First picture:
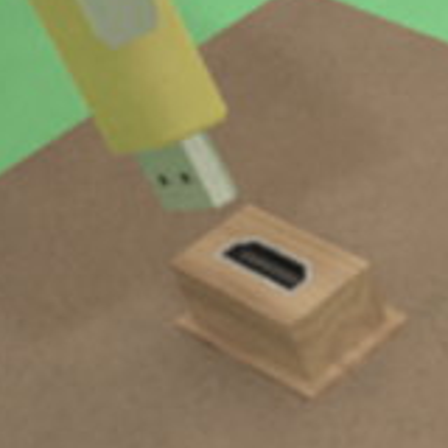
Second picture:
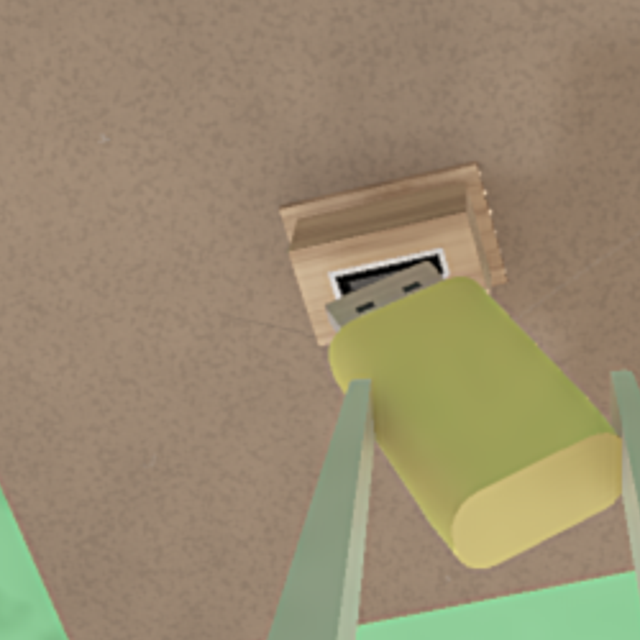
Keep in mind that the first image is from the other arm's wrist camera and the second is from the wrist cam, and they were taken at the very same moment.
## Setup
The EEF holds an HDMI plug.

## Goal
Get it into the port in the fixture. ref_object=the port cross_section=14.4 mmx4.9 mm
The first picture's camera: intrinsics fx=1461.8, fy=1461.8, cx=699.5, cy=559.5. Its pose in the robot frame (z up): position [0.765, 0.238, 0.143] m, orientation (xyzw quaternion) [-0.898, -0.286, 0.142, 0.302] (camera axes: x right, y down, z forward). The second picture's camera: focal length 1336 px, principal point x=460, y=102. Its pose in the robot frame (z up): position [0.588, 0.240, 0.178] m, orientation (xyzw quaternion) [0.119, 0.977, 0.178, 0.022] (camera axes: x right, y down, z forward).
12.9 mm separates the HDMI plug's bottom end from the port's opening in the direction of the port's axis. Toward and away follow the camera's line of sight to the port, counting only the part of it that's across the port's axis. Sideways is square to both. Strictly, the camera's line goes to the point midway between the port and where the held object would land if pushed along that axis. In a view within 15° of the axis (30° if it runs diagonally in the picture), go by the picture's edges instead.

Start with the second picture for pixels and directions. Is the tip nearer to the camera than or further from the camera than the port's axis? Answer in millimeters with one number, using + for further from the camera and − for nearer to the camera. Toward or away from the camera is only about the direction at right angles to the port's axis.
-5

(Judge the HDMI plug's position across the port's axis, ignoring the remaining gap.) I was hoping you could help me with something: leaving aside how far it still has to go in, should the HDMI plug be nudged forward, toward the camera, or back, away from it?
back

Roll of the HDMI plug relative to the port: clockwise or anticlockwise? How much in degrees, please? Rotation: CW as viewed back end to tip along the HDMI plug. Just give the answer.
1 degree clockwise
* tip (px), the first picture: x=205, y=203
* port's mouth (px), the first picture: x=267, y=263
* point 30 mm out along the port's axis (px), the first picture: x=189, y=65
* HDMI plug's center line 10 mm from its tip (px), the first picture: x=166, y=127
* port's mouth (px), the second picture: x=391, y=280
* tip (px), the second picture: x=379, y=296
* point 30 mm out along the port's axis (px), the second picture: x=377, y=407
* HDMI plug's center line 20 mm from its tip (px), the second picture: x=445, y=378
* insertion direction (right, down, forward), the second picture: [0.00, -0.35, 0.94]
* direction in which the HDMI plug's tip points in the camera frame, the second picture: [-0.42, -0.34, 0.84]
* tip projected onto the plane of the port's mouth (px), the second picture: x=385, y=248
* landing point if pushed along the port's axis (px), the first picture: x=239, y=281
